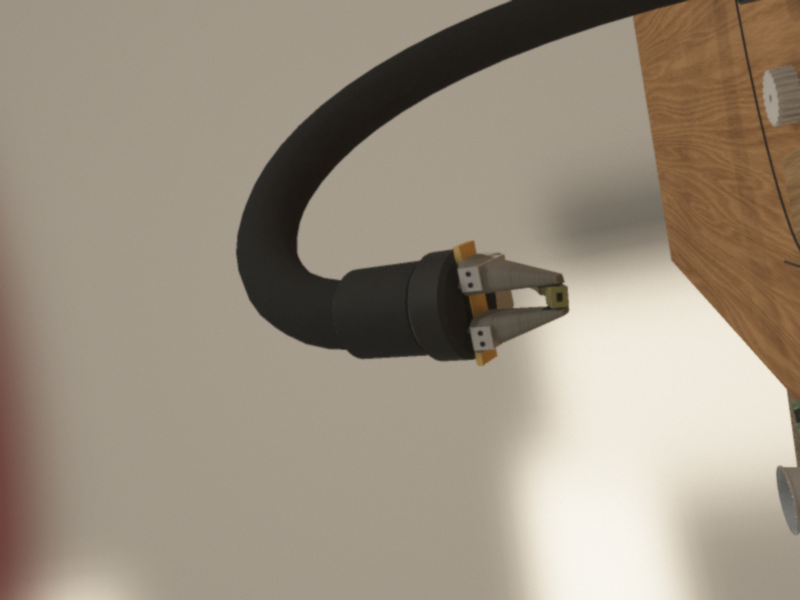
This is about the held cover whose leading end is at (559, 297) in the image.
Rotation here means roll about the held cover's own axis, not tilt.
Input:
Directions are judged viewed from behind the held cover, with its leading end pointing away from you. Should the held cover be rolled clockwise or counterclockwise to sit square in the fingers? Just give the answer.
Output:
Clockwise

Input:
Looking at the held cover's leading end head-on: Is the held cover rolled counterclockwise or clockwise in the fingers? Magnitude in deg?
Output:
Clockwise, 6 degrees
